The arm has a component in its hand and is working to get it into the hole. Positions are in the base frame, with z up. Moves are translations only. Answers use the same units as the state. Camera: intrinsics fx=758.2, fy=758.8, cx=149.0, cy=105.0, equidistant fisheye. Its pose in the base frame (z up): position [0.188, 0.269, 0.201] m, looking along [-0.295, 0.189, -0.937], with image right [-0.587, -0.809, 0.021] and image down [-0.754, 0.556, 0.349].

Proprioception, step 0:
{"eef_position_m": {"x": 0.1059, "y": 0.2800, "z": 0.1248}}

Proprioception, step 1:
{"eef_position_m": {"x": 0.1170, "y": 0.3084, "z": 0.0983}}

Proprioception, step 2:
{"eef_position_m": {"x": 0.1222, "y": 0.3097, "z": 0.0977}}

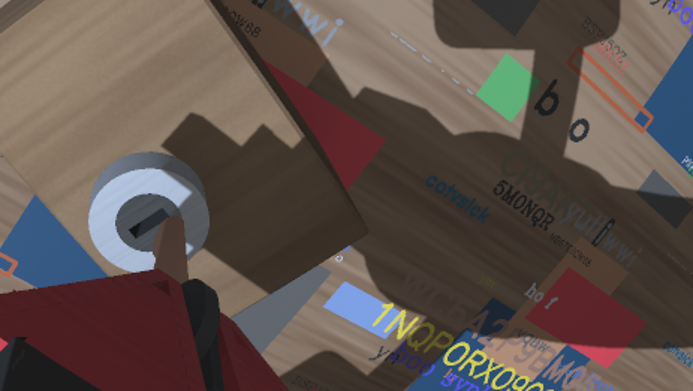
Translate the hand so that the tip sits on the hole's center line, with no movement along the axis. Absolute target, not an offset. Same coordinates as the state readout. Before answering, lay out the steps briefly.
Now at {"x": 0.1222, "y": 0.3097, "z": 0.0977}
Move by {"x": 0.0023, "y": 0.0029, "z": 0.0000}
x: 0.1222 + 0.0023 = 0.1245
y: 0.3097 + 0.0029 = 0.3126
z: 0.0977 + 0.0000 = 0.0977
=> {"x": 0.1245, "y": 0.3126, "z": 0.0977}
